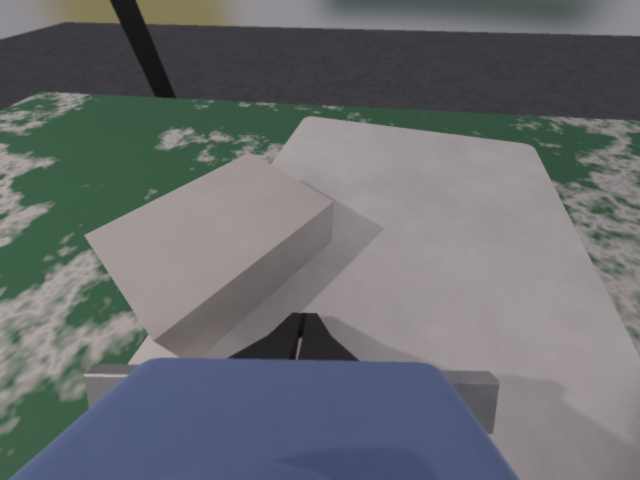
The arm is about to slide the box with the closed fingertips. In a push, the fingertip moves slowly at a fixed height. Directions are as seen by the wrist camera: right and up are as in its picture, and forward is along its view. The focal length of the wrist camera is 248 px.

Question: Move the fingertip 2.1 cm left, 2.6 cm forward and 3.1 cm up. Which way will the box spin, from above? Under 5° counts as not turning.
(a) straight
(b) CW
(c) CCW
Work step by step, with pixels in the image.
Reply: The push goes from (304, 316) to (276, 258).
In the image, it goes mostly up.
The center of mass is at (226, 238). Projected to the push's height, it's at (231, 250).
The push's line passes right of the center of mass.
Pushing up, right of the center of mass, turns it counterclockwise.
Answer: c

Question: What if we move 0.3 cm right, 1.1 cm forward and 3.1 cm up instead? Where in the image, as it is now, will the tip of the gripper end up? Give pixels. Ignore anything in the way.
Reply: (310, 261)

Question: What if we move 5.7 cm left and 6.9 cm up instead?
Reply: (204, 194)
